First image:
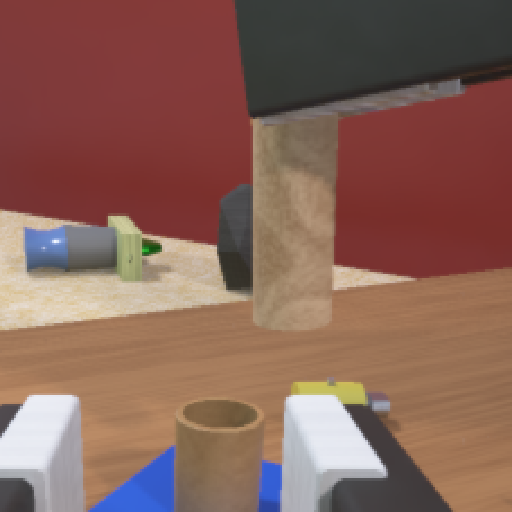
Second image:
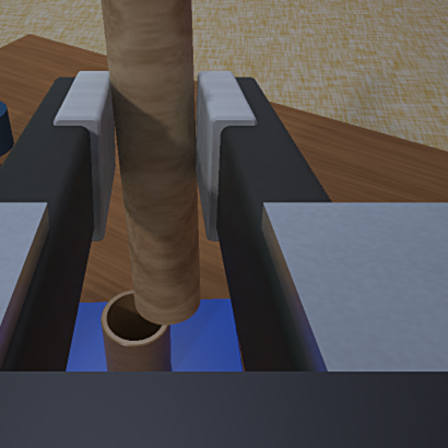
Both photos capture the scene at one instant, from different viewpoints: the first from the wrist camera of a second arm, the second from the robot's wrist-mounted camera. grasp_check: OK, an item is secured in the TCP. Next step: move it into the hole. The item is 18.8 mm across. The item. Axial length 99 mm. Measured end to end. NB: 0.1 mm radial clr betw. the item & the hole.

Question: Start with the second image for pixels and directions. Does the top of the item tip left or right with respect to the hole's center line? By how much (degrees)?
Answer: Left, 2 degrees
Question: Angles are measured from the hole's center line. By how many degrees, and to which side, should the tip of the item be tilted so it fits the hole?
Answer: 2° to the left
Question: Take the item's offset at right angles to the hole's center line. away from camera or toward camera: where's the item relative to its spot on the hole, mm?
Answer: toward camera, 13 mm
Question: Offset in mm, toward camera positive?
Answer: 13 mm
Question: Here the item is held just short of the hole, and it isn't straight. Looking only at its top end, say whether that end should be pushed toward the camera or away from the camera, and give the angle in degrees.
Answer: Toward the camera, 3°
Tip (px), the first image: (291, 319)
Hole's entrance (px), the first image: (220, 413)
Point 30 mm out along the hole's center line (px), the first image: (226, 295)
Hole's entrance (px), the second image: (135, 315)
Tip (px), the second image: (167, 298)
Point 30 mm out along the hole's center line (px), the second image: (130, 250)
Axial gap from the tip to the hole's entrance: 24 mm
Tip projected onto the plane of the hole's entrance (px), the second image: (168, 349)
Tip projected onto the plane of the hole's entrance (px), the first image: (284, 409)
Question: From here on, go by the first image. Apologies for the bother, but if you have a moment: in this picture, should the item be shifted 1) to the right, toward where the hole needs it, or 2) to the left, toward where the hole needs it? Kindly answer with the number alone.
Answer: 2
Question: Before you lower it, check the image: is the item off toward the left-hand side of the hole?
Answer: No
